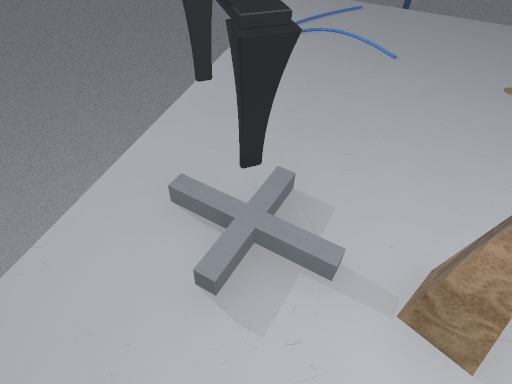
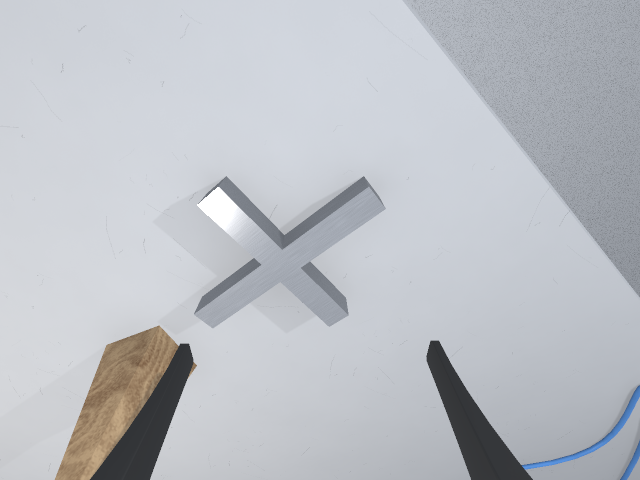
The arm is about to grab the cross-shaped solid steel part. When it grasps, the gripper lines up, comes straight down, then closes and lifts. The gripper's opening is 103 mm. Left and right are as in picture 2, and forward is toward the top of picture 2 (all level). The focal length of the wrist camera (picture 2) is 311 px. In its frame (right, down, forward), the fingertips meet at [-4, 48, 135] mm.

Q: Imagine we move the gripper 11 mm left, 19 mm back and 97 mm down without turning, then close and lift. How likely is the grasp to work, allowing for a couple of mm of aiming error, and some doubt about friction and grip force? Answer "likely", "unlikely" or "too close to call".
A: likely

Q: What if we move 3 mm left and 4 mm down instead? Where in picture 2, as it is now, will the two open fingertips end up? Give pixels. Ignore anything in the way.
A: [187, 345] and [419, 342]

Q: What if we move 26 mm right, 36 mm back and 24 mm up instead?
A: [251, 455] and [491, 450]

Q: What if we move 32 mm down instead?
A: [212, 302] and [408, 300]

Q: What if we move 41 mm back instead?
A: [208, 410] and [414, 406]
